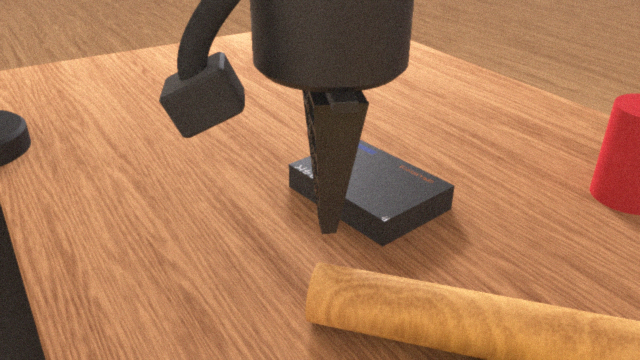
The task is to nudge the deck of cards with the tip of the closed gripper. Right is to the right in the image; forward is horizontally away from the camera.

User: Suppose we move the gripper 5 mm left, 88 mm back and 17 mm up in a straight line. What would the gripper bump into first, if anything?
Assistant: The rod
